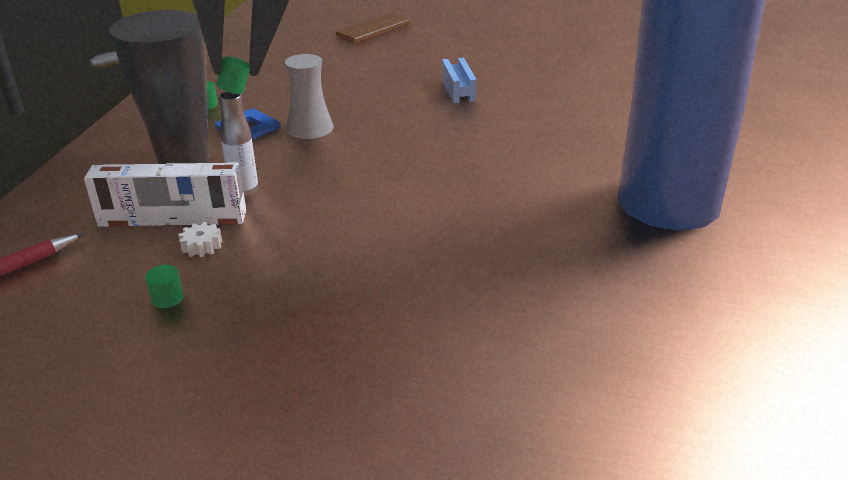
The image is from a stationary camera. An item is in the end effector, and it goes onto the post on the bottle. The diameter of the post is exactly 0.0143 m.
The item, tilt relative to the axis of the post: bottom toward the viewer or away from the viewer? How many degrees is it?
3 degrees toward
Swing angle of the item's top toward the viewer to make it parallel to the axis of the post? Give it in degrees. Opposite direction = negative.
3
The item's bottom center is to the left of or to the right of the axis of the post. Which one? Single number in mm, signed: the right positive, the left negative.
0.8
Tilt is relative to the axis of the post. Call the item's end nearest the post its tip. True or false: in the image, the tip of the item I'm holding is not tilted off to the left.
False
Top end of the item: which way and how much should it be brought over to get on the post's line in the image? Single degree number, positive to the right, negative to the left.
-22°
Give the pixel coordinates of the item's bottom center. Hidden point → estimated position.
(229, 87)
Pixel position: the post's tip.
(229, 95)
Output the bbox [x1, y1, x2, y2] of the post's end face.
[218, 90, 240, 99]
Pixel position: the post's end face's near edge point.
(230, 99)
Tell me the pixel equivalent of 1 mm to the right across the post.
1.6
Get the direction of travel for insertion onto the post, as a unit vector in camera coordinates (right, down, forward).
[0.00, 0.82, 0.58]
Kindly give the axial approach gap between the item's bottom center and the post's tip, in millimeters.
4.9
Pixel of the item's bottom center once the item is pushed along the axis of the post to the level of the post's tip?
(231, 94)
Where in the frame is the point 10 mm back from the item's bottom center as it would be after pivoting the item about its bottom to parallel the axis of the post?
(227, 73)
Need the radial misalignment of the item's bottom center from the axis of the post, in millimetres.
0.8
